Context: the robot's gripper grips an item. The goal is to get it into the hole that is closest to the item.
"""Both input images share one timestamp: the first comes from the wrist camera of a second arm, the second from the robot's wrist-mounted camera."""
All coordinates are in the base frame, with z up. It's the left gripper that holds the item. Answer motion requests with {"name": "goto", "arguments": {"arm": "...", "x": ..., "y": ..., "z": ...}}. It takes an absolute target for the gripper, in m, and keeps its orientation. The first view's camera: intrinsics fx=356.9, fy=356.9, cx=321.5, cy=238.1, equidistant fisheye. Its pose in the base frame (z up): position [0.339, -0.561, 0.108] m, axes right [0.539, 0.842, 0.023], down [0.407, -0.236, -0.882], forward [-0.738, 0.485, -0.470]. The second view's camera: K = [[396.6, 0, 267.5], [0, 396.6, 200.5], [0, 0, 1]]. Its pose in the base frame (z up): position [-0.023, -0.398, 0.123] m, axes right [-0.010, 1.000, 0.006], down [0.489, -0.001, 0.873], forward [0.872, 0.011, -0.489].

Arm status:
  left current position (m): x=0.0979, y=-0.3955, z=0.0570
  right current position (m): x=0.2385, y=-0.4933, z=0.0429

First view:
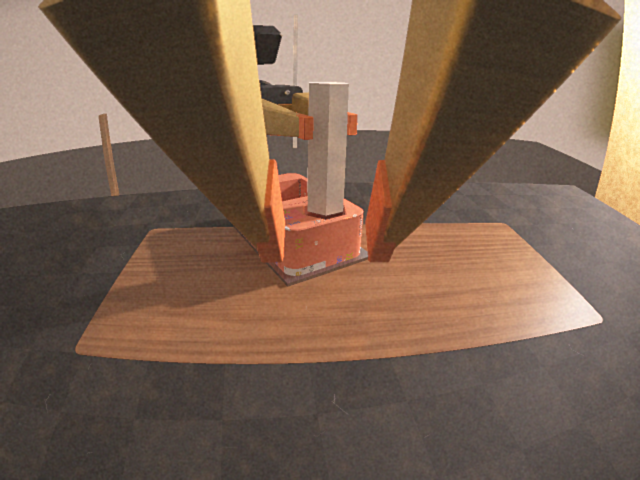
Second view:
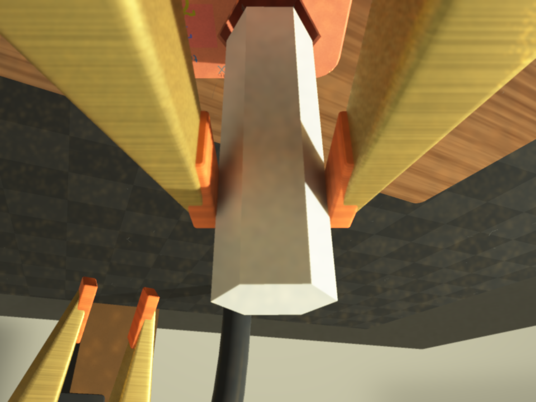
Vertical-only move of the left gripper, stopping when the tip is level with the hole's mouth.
{"name": "goto", "arguments": {"arm": "left", "x": 0.0979, "y": -0.3955, "z": 0.0547}}
